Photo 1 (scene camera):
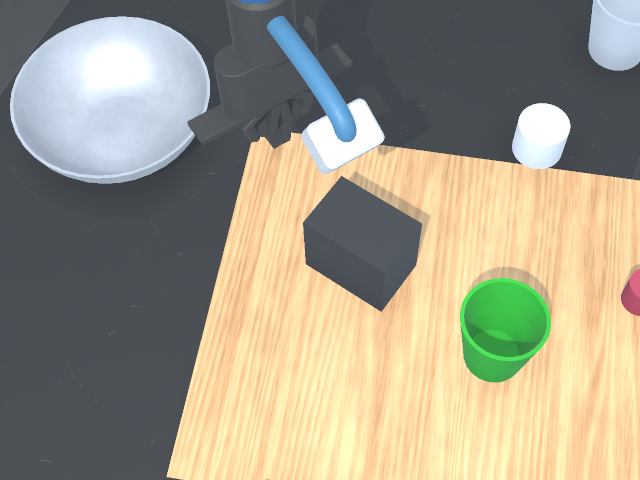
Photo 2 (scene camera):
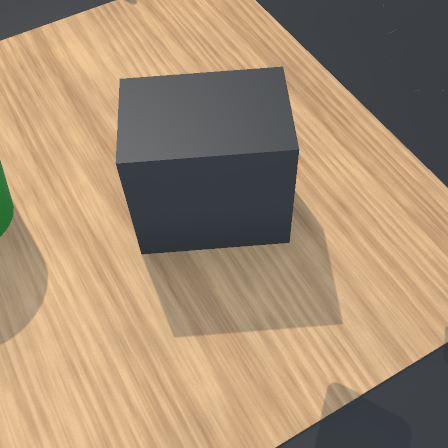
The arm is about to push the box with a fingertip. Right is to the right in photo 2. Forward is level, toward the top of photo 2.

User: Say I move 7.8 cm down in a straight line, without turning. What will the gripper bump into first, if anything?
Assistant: Nothing
